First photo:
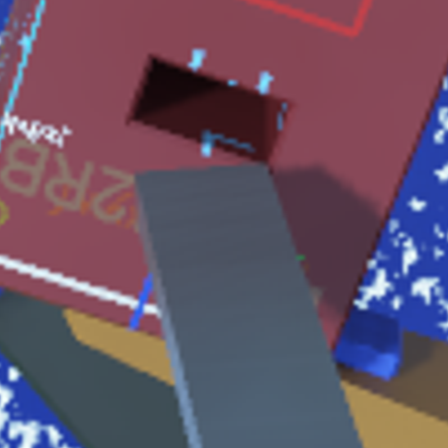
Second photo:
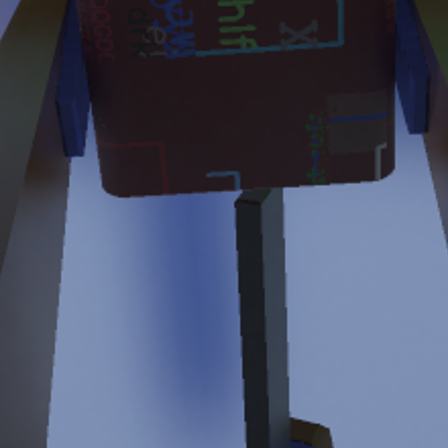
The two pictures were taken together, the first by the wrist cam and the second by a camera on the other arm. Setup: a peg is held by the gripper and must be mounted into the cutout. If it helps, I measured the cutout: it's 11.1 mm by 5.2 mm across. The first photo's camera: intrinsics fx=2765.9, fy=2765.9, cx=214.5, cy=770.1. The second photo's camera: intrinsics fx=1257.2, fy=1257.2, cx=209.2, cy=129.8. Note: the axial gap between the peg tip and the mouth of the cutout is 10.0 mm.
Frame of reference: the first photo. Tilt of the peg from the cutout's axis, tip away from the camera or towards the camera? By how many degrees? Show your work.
If it were straight, the peg would be seen about 22° from end-on
It's seen about 24° from end-on
Its tail end leans 24 - 22 = 2° away from the camera, so its tip points towards the camera
So: 2° towards
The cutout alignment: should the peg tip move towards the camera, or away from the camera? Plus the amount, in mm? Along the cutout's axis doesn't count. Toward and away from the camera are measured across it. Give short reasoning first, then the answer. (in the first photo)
The first photo: tip at (200, 189), cutout at (211, 115)
The second photo: tip at (258, 185), cutout at (239, 125)
Let g be the gap along the axis, d the offset away from the first photo's camera, and s the offset to the right in the first photo
s ≈ -0.7 mm
In the first photo it looks 5.4 mm out along the axis: 0.35 g + 0.94 d = 5.4
In the second photo it looks 8.5 mm out along the axis: 0.85 g + 0.16 d + 0.5 s = 8.5
Solving: g = 10.0 mm, d = 2.0 mm
So: 2.0 mm towards
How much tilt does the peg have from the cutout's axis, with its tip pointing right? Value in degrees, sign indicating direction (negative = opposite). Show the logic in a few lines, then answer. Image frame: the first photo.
Tip at (200, 189)
30 mm back along its center line: (253, 374)
If it were straight, that would be at (195, 368)
The difference has a component of 58.0 px right
At about 15.37 px/mm, that's 58.0 / 15.37 = 3.8 mm
Its tail end leans asin(3.8 / 30) = 7° that way, so its tip points left
So: -7
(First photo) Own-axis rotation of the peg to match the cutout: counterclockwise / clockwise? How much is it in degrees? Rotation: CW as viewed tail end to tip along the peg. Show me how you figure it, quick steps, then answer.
Across its tip, its midline runs from (135, 194) to (265, 185)
Matched to the cutout, that would run from (138, 172) to (261, 207)
So it's rolled about 21° counterclockwise
So: 21° clockwise
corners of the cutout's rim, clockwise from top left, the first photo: (153, 60), (290, 107), (267, 168), (131, 122)
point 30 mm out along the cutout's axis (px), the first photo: (208, 276)
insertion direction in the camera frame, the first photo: [0.01, -0.56, 0.83]
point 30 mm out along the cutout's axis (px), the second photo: (251, 298)
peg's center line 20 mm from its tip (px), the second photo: (263, 307)
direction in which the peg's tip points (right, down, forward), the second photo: [-0.05, -0.91, -0.41]
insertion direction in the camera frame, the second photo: [-0.07, -0.85, -0.52]
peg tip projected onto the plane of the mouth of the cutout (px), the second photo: (255, 124)
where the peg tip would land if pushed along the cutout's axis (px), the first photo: (201, 139)
